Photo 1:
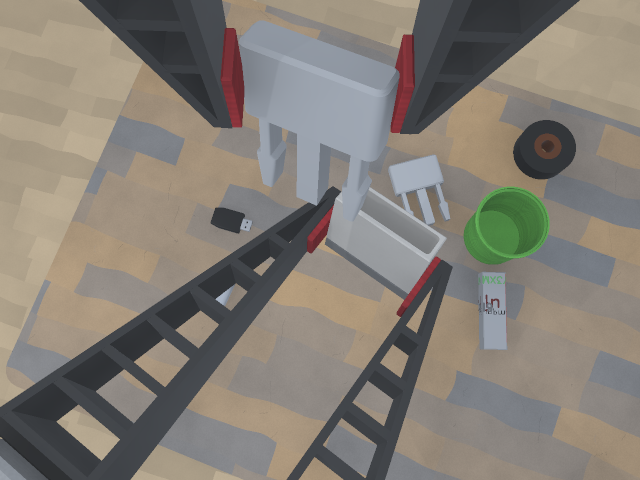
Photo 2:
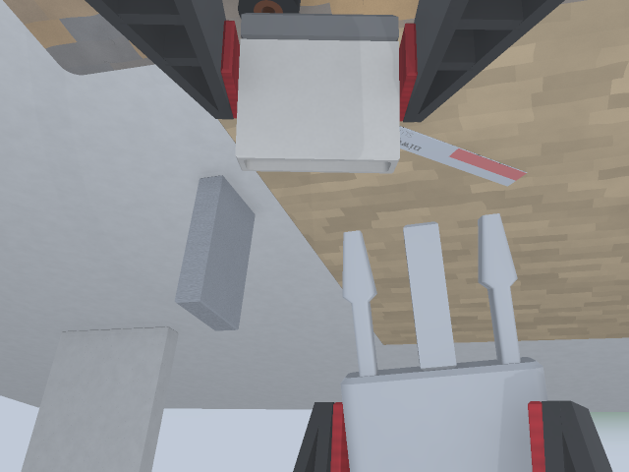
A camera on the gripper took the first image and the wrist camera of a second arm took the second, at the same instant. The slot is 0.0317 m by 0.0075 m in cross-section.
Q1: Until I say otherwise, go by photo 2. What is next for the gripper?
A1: Swing the held buckle's rear end 7° to the left and 5° toward the viewer, pivoting on its tip. Twist it 9° clockwise, as seen from its rear end. Shift the held buckle 20.4 mm to the left and 15.6 mm away from the viewer. Then guide it straight in.
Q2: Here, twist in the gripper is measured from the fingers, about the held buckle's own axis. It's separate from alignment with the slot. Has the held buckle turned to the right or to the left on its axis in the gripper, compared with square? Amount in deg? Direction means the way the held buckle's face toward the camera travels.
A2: Right, 26°
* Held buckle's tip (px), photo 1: [312, 193]
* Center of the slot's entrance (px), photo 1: [391, 217]
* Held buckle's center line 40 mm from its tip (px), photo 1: [317, 81]
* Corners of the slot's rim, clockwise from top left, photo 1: [355, 181], [441, 238], [428, 255], [342, 197]
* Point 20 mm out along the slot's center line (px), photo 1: [405, 183]
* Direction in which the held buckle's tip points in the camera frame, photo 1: [-0.04, 0.55, 0.83]
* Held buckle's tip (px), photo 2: [419, 225]
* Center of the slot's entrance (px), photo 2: [317, 165]
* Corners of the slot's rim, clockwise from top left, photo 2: [242, 159], [392, 161], [387, 172], [246, 169]
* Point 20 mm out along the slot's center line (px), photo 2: [315, 256]
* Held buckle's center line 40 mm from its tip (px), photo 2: [448, 448]
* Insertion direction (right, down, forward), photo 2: [0.02, -0.98, 0.18]
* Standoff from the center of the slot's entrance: 16.4 mm
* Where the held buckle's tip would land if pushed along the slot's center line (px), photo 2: [418, 140]
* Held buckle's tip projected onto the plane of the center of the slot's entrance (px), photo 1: [307, 221]
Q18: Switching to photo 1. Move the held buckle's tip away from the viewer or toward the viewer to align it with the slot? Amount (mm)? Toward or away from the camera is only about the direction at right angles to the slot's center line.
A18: Away, 9.6 mm
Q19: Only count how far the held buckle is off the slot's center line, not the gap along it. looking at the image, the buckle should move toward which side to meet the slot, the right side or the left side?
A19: the right side
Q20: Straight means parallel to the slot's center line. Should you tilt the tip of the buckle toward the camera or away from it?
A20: away
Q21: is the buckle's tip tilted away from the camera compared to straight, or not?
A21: no
